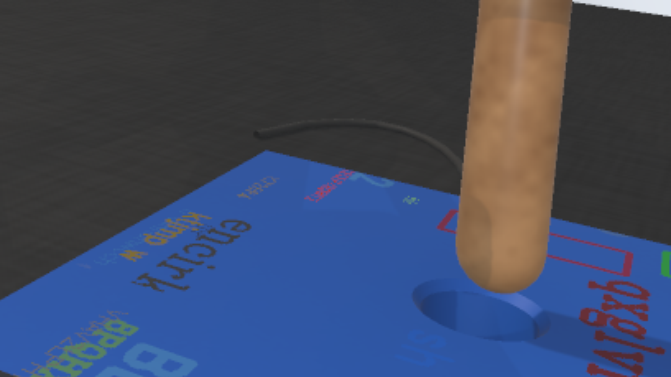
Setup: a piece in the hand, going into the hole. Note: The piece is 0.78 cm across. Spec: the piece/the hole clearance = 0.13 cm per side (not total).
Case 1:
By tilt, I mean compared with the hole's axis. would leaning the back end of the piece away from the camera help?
no
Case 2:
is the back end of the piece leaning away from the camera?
yes
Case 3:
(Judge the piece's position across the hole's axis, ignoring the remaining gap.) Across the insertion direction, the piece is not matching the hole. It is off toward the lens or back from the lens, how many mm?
Toward the lens, 1 mm.
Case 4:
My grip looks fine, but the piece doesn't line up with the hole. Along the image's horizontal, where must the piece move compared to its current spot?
To the left of it.
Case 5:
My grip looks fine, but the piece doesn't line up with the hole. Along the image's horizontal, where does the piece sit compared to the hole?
To the right of it.
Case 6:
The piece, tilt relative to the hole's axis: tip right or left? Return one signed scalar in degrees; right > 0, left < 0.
1
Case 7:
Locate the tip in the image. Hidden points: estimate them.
(496, 290)
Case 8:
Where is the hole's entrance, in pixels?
(480, 307)
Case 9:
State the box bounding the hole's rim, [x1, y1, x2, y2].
[421, 282, 540, 336]
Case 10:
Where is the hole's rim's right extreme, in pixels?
(540, 321)
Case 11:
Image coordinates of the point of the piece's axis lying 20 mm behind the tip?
(518, 66)
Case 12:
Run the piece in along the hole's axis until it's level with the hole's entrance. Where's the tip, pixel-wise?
(493, 314)
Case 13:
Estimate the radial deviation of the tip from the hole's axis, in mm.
1 mm
